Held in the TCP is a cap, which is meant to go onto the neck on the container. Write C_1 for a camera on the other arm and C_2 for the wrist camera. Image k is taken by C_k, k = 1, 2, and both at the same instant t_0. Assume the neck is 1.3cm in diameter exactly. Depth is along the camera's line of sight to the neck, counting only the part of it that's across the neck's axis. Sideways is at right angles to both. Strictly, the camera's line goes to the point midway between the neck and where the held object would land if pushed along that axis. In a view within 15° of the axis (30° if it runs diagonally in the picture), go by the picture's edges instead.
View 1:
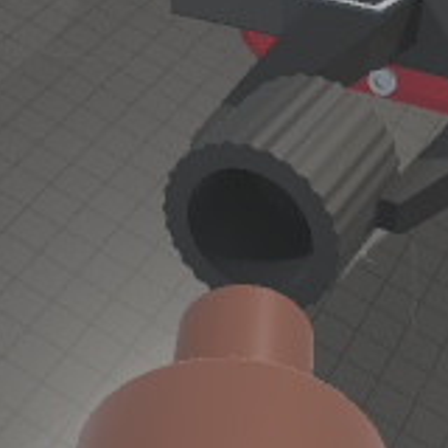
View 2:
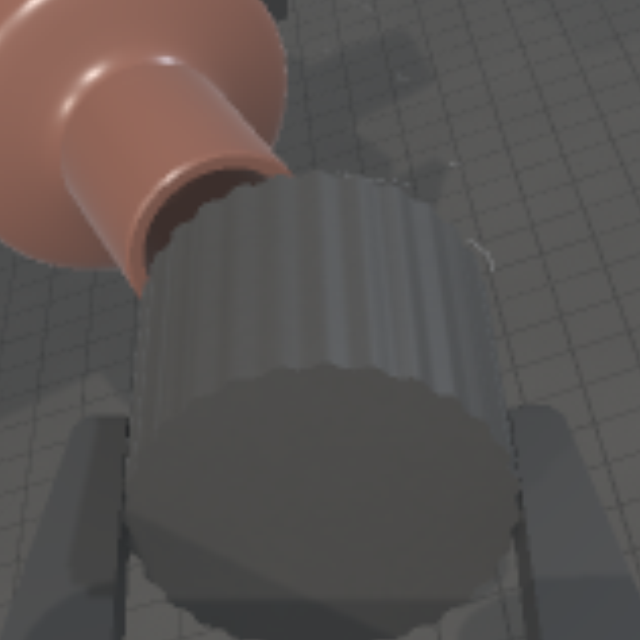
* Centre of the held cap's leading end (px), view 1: (248, 231)
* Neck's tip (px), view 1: (245, 337)
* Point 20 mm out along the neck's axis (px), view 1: (256, 217)
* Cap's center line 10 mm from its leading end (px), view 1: (290, 185)
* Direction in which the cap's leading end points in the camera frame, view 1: [-0.50, 0.55, -0.67]
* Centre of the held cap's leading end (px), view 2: (314, 318)
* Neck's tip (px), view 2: (218, 239)
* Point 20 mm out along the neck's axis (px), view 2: (353, 414)
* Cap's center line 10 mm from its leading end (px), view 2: (318, 429)
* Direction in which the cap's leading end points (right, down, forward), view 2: [-0.01, -0.54, 0.84]
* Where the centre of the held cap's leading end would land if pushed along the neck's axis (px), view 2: (224, 205)
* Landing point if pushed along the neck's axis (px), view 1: (240, 316)

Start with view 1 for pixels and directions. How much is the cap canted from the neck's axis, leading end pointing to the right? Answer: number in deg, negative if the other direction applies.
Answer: -24

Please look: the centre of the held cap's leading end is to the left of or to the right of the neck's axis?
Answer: Left

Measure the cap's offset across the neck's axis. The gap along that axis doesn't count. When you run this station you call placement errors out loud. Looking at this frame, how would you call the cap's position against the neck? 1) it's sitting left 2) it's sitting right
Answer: 1

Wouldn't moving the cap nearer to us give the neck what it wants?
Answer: No

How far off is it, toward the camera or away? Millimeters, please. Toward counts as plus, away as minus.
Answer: +2 mm

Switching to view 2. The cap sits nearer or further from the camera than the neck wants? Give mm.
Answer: Nearer, 2 mm.

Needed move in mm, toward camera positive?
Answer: -2 mm
